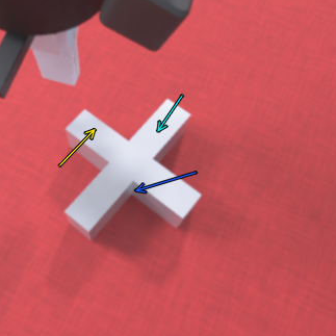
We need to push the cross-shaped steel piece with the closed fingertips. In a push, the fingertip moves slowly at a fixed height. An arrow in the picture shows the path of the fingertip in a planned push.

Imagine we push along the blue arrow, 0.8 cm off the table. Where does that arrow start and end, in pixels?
From [195, 172] to [136, 190]

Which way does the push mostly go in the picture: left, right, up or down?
left

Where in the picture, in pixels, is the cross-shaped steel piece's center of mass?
[130, 168]

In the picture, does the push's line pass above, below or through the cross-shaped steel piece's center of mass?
Below it

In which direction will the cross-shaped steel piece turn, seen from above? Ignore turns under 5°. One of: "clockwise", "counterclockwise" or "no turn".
clockwise
